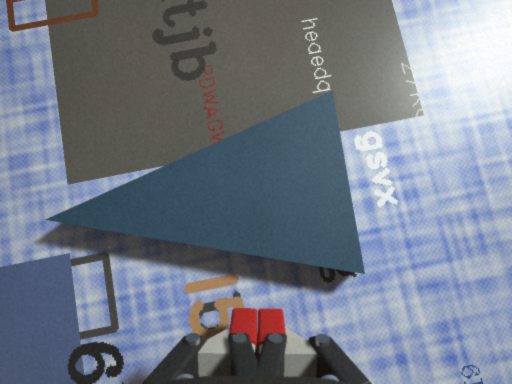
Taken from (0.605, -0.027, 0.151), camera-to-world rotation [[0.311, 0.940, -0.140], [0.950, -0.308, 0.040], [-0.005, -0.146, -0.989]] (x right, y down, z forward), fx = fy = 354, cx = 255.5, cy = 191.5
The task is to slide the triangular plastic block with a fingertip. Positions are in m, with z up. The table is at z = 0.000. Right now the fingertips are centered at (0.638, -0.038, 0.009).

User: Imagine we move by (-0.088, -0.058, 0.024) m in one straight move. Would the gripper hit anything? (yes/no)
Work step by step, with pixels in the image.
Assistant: Path of the gripper's tip: (257, 334) to (17, 151)
Height above the table: 0.009 m to 0.032 m
Nothing is in the way.
Answer: no
